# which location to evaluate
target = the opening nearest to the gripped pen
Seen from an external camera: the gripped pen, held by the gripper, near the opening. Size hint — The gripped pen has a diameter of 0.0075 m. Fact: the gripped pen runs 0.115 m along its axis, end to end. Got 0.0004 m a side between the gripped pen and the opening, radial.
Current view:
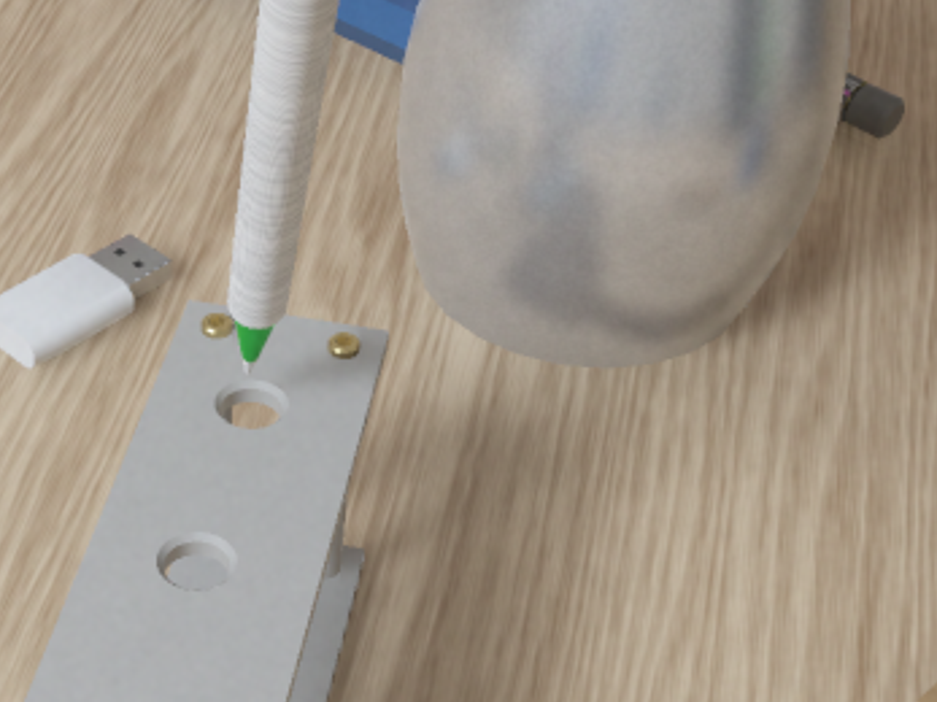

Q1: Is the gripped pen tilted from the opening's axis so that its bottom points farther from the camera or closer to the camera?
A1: farther
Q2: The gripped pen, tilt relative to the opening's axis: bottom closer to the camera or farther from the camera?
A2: farther
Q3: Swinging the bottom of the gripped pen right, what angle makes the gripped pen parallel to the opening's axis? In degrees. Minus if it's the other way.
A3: +3
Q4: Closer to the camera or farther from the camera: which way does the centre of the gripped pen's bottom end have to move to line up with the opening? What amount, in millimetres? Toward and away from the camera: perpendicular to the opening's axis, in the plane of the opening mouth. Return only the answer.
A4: 0 mm
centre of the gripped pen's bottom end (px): [247, 371]
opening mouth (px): [251, 404]
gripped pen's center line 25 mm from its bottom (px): [262, 265]
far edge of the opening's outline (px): [252, 383]
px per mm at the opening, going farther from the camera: 4.9
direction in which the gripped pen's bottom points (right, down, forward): [-0.01, 0.39, 0.92]
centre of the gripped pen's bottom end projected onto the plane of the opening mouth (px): [246, 402]
